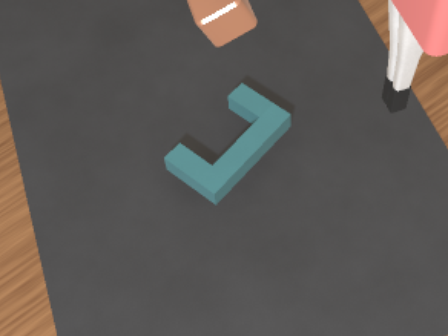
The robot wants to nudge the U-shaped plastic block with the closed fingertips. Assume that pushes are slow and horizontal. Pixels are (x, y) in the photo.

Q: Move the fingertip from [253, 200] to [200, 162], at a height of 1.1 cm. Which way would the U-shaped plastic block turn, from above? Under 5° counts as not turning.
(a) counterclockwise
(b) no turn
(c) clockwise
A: c
